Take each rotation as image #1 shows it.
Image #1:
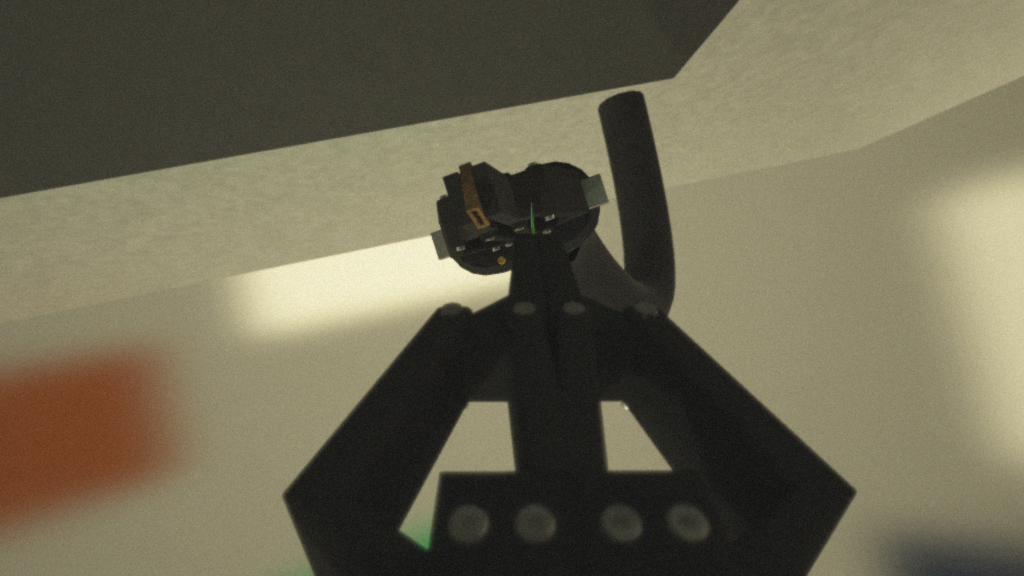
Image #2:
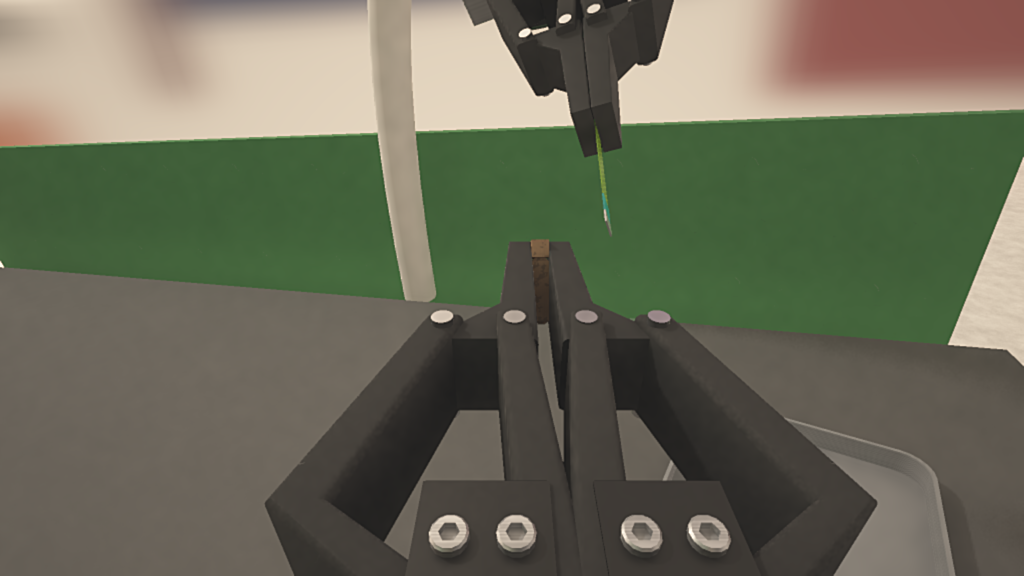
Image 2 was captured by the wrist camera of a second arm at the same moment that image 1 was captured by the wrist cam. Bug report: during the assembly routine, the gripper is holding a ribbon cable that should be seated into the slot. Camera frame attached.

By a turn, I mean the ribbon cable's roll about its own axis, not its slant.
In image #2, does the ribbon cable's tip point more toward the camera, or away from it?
toward
